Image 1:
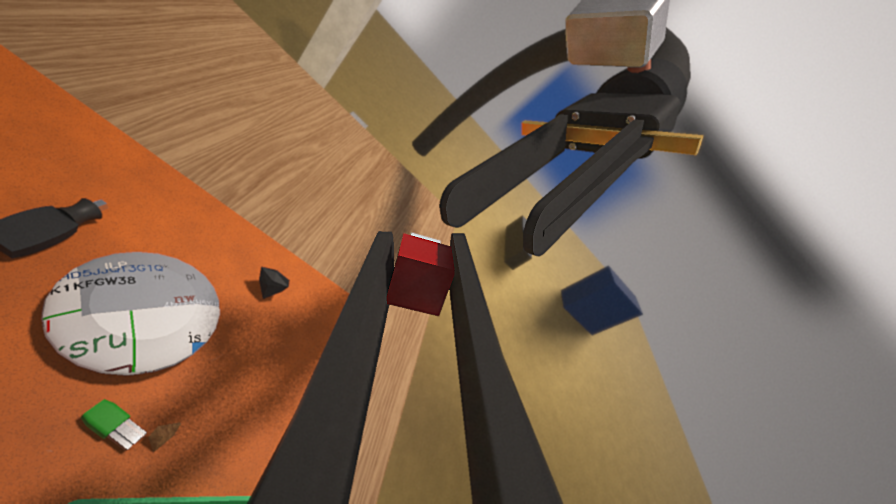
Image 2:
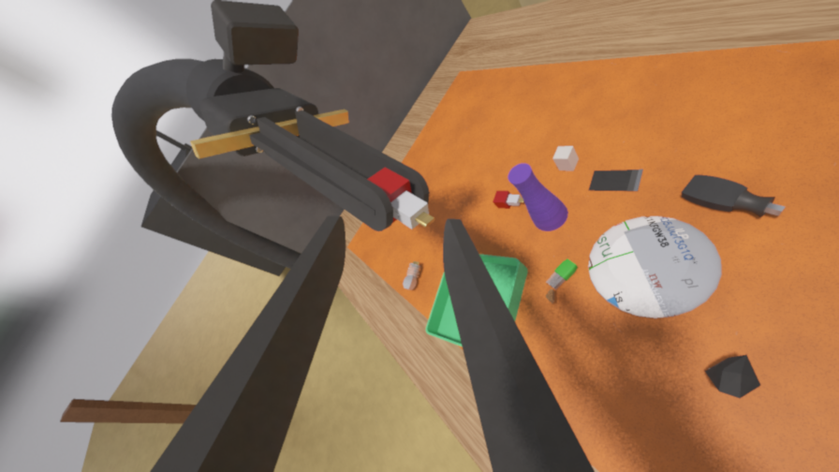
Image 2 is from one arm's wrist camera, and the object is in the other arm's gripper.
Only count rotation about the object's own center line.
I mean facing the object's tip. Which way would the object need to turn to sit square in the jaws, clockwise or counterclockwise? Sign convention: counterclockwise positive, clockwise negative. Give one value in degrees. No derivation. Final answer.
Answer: -15
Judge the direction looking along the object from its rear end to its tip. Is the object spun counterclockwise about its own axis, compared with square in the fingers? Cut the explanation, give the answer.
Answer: No
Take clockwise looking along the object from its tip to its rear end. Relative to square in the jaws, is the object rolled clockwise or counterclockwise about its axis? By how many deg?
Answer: Counterclockwise, 15°
